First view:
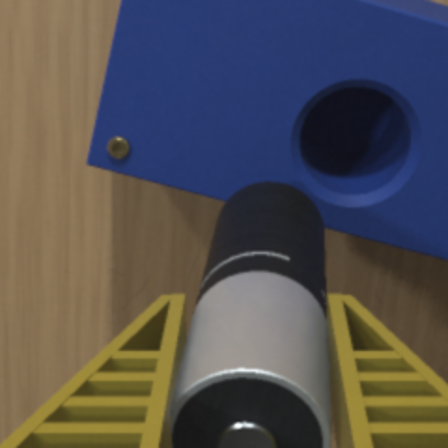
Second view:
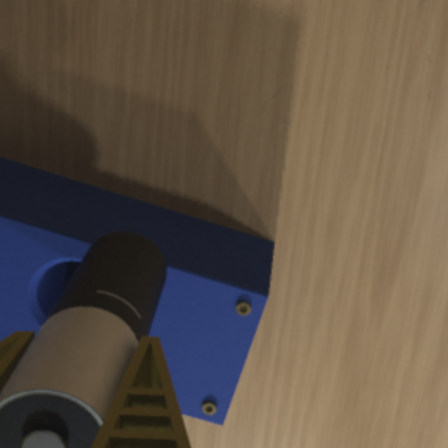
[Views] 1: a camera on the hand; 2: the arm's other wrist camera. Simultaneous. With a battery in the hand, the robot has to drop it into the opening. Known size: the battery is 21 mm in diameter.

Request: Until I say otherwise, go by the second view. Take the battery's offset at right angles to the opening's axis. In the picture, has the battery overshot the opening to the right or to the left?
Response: It has overshot to the right.

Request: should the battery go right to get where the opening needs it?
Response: no

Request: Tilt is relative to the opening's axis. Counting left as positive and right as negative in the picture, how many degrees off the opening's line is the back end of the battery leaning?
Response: -3°

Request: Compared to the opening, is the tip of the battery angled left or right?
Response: Left.

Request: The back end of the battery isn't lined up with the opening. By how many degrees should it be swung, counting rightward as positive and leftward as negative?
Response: -3°

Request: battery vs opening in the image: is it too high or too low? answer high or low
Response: high

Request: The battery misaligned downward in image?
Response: No

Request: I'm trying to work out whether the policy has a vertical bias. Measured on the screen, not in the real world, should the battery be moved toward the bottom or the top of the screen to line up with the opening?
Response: Bottom
